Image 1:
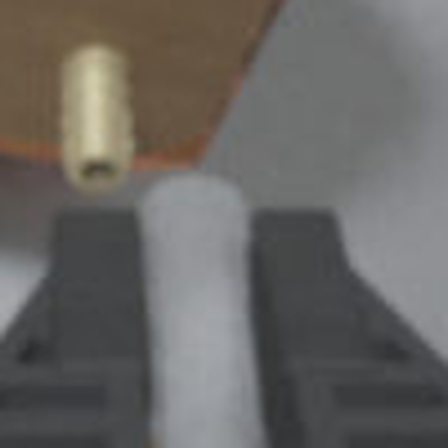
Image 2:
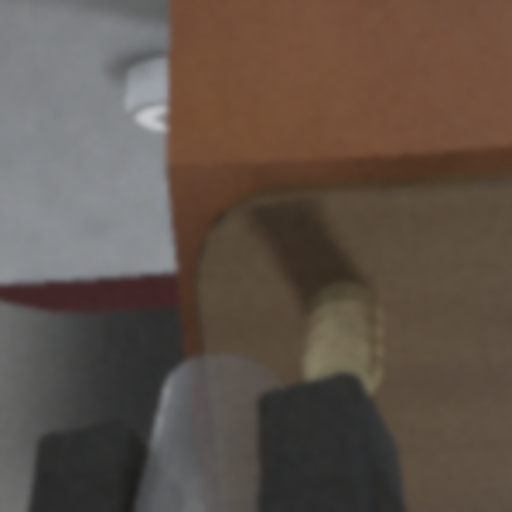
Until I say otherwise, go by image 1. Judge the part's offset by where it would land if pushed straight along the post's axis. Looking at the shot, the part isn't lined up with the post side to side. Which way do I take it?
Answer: Left
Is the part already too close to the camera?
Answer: No
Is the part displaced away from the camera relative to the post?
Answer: Yes
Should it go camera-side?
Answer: Yes.
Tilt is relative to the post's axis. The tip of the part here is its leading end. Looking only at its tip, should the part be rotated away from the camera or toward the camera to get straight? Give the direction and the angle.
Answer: Toward the camera, 3°
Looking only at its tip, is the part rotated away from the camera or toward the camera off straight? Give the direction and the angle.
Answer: Away from the camera, 3°
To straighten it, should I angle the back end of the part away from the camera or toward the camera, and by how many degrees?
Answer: Away from the camera, 3 degrees
